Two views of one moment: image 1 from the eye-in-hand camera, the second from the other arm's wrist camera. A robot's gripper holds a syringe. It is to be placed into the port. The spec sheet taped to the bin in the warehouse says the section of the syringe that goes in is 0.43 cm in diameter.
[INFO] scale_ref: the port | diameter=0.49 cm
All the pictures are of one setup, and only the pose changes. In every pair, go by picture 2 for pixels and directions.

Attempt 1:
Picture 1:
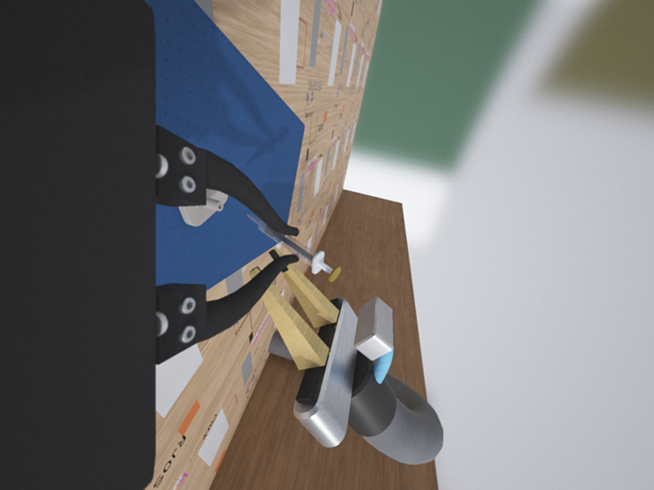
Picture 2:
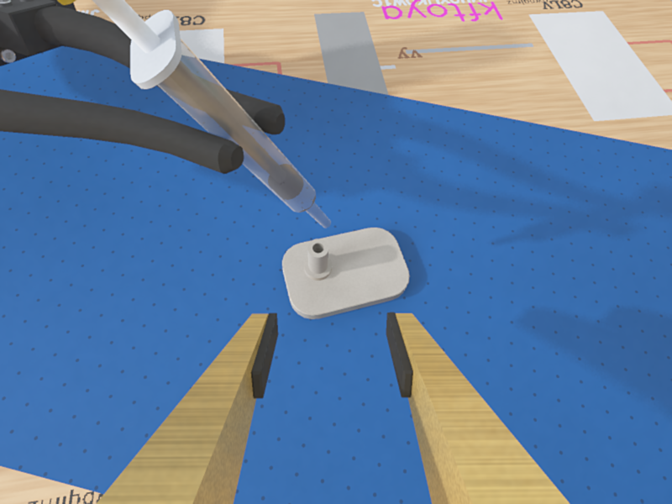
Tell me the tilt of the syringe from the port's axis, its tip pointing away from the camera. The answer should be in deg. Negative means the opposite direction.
+4
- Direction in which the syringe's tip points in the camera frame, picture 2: [0.40, 0.37, 0.84]

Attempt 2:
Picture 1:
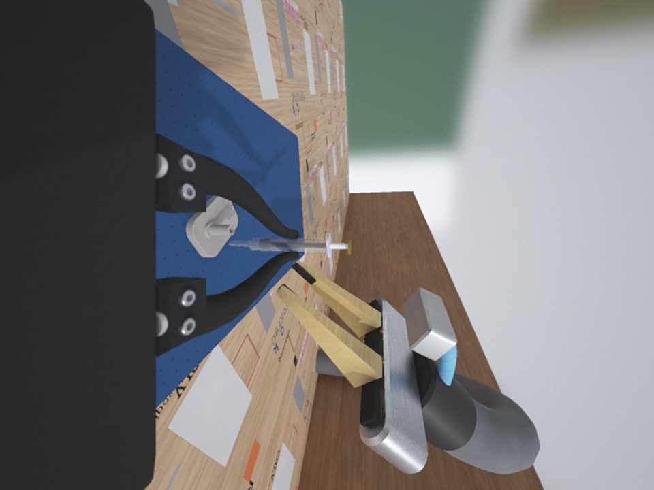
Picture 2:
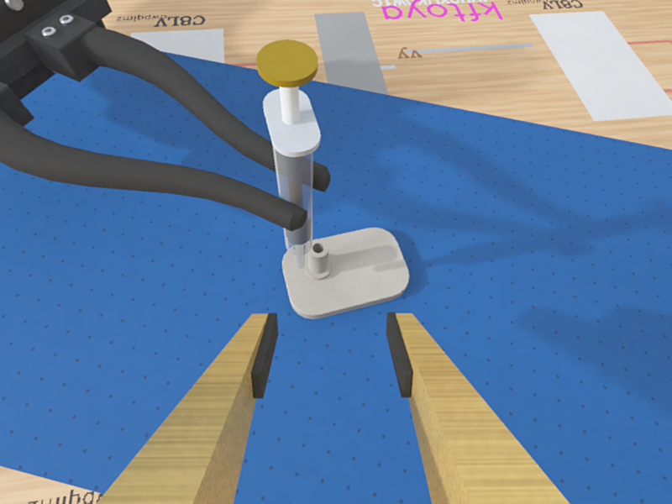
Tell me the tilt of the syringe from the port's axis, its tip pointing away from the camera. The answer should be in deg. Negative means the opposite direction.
+1
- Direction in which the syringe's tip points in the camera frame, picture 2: [-0.06, 0.44, 0.89]
